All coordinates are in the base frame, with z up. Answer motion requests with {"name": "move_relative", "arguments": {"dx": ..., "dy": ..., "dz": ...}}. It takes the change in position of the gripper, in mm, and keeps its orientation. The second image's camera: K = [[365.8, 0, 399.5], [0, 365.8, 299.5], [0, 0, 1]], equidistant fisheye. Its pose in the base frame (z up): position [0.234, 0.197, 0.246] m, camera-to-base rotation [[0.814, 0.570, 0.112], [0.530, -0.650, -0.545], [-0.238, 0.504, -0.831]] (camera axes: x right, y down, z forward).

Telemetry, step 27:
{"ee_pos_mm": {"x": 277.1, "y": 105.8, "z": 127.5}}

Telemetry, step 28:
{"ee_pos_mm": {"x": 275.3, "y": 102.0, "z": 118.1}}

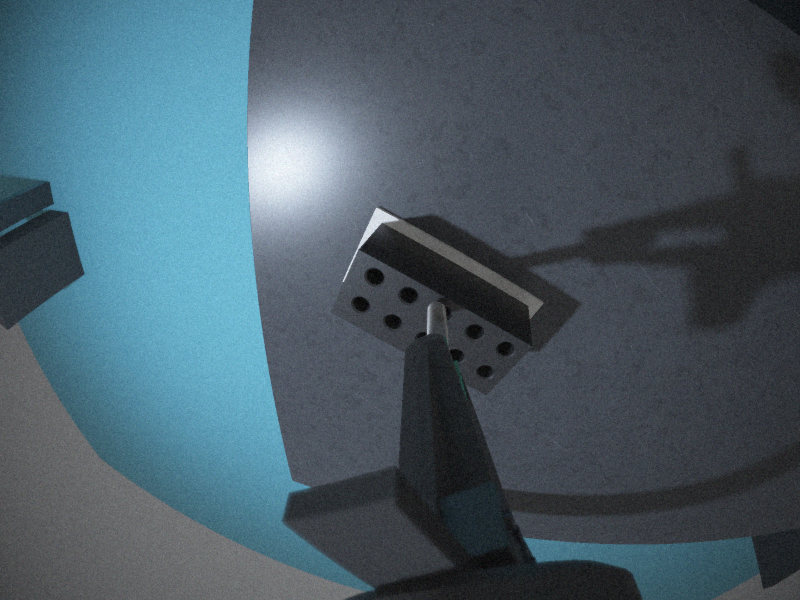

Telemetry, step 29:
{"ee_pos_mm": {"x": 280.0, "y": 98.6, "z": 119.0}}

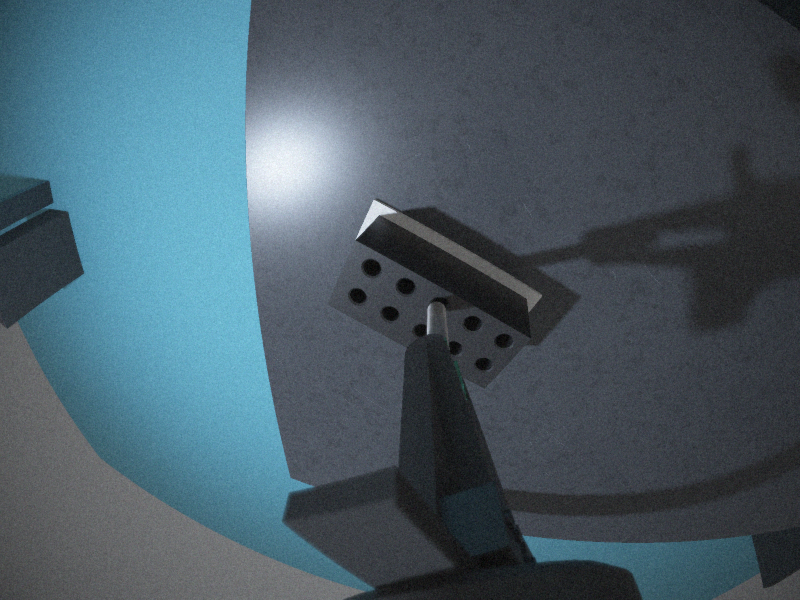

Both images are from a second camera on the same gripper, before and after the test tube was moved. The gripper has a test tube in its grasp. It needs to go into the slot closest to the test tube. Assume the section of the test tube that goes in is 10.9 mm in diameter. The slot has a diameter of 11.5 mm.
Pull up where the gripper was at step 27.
{"x": 277.1, "y": 105.8, "z": 127.5}
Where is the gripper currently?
{"x": 280.0, "y": 98.6, "z": 119.0}
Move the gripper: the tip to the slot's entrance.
{"name": "move_relative", "arguments": {"dx": 1.7, "dy": -0.1, "dz": -5.9}}
